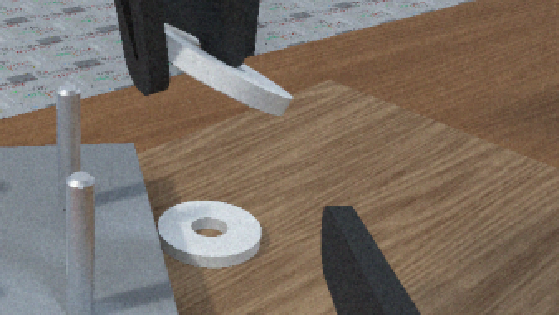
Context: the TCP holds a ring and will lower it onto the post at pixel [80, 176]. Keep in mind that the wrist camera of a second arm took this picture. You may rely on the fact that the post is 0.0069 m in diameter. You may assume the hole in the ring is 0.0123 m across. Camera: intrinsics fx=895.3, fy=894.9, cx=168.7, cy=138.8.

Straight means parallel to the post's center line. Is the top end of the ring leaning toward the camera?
No
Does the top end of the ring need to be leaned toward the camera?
Yes
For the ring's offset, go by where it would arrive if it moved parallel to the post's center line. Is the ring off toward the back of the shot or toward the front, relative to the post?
Toward the front
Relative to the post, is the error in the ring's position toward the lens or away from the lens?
Toward the lens
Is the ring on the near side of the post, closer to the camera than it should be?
Yes
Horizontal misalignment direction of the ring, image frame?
right
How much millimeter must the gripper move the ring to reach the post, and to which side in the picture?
28.3 mm to the left
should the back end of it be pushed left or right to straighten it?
left
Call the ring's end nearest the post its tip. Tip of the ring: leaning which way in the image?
Left
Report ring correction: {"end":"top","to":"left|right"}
{"end":"top","to":"left"}
